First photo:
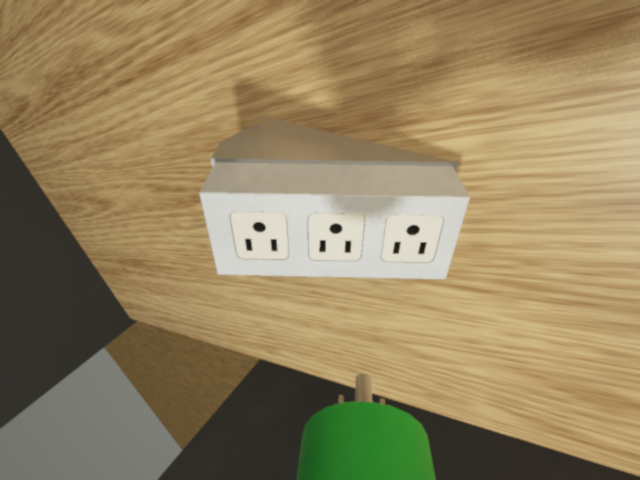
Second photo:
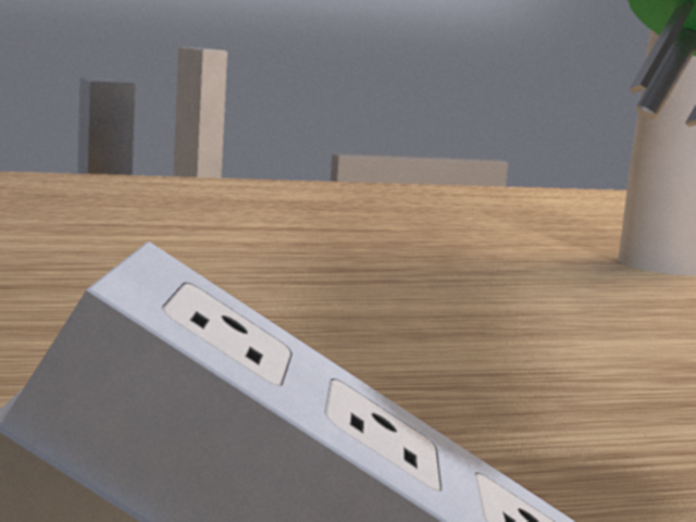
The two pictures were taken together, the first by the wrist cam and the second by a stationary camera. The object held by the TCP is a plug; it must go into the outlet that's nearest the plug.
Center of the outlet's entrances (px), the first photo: x=335, y=238
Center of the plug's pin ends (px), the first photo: x=362, y=391
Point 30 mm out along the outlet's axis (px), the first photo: x=336, y=281
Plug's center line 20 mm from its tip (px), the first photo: x=363, y=453
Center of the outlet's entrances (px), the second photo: x=384, y=431
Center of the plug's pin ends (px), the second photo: x=655, y=110
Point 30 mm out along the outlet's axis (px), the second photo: x=469, y=312
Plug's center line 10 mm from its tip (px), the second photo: x=681, y=66
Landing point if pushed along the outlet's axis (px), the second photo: x=414, y=445
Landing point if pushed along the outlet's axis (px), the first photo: x=351, y=232
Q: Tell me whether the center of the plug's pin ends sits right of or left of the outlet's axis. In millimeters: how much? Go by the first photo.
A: Right, 7.8 mm
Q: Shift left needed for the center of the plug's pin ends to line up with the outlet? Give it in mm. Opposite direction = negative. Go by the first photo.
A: 7.8
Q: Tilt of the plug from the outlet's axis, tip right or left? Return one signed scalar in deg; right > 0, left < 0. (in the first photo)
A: 3
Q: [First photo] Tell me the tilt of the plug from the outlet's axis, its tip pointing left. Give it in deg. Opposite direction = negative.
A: -3
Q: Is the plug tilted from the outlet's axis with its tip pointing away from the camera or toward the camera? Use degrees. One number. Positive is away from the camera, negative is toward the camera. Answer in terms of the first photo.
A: 11
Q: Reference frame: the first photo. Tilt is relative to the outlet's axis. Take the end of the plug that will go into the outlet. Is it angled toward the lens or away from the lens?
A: Away from the lens
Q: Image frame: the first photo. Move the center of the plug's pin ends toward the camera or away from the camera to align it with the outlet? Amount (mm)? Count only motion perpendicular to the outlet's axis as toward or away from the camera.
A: Away, 3.2 mm
